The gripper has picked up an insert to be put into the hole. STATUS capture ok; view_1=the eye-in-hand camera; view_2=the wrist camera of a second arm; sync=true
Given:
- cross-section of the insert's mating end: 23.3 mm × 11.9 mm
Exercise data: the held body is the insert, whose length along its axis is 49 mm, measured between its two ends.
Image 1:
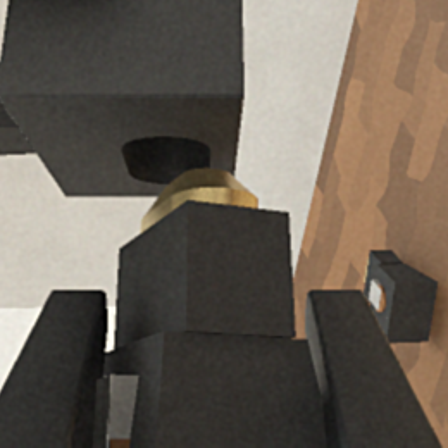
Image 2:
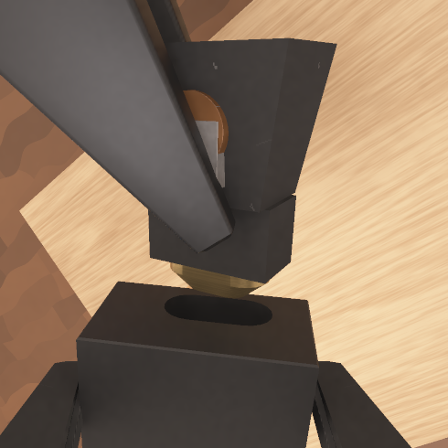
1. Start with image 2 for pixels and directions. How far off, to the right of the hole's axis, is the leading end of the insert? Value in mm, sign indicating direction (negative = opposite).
-0.1
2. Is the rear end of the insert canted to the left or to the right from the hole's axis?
Left
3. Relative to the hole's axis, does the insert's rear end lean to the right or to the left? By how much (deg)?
Left, 2°
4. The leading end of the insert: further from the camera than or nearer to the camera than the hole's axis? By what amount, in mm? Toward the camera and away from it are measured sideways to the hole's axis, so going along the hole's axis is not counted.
Further, 4.2 mm
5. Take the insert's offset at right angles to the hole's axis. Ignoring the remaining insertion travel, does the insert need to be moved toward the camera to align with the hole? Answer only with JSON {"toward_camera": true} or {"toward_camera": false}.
{"toward_camera": true}
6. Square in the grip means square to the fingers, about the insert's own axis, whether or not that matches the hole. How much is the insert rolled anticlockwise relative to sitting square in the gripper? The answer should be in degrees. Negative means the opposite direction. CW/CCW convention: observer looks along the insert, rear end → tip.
-23
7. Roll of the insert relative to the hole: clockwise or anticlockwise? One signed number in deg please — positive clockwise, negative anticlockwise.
23
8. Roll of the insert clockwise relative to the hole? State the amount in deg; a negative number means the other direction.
23
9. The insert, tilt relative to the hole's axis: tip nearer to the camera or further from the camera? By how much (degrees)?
0°
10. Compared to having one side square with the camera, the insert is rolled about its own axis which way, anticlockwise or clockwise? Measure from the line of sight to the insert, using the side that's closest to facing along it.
Clockwise
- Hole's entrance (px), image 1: [167, 162]
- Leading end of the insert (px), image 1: [197, 183]
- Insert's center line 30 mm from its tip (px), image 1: [195, 423]
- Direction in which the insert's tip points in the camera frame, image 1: [0.00, -0.88, 0.48]
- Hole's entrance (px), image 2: [217, 309]
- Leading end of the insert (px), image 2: [218, 288]
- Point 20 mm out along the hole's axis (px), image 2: [224, 221]
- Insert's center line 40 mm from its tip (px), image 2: [223, 98]
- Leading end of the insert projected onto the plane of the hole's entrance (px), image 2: [217, 300]
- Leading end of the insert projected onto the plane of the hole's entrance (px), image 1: [197, 161]
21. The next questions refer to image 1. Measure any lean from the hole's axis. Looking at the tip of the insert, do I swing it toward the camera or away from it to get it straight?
Toward
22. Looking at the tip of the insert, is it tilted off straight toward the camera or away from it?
Away
